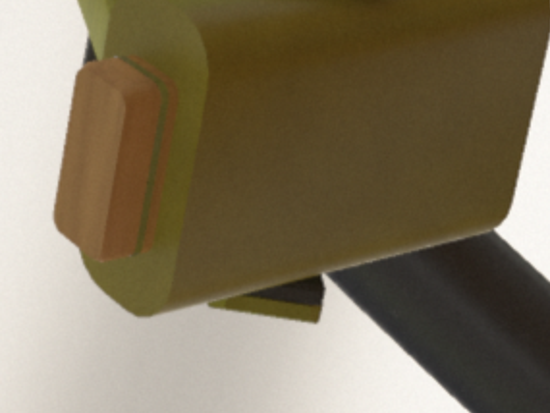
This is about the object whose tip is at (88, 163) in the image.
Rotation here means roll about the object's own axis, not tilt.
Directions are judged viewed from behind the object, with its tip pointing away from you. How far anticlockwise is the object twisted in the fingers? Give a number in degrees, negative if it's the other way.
0
